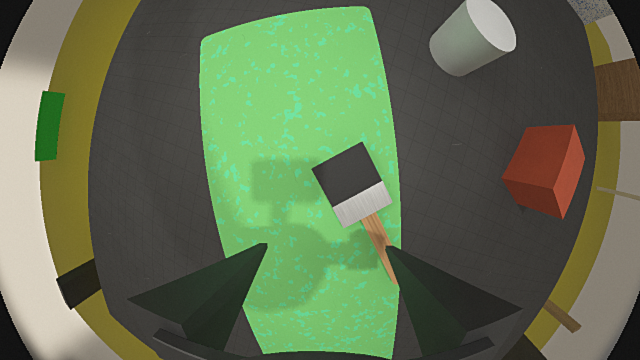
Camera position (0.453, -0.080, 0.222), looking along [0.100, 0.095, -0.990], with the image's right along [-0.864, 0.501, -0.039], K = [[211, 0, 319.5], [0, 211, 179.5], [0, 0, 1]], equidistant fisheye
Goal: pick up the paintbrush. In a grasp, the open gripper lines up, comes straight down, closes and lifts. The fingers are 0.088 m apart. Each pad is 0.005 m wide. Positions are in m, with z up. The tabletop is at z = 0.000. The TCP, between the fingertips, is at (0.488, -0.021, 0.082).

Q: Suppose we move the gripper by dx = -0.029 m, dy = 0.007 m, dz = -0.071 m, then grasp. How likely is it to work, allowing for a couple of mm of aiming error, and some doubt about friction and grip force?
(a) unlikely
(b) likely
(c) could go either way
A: c

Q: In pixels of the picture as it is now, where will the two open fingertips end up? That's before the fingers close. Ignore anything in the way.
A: (312, 210) and (395, 210)

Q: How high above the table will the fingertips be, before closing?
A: 0.011 m

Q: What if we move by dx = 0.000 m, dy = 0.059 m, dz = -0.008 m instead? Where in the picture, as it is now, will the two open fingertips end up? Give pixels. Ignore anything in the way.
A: (309, 294) and (407, 291)

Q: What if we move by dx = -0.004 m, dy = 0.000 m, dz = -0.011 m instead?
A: (275, 237) and (386, 239)

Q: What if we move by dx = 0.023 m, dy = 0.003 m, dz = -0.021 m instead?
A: (256, 248) and (357, 252)

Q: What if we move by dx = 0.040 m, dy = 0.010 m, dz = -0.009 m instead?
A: (241, 267) and (343, 274)

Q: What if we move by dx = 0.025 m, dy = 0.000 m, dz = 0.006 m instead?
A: (239, 261) and (356, 267)

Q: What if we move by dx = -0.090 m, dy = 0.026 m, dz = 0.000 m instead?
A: (392, 217) and (484, 213)
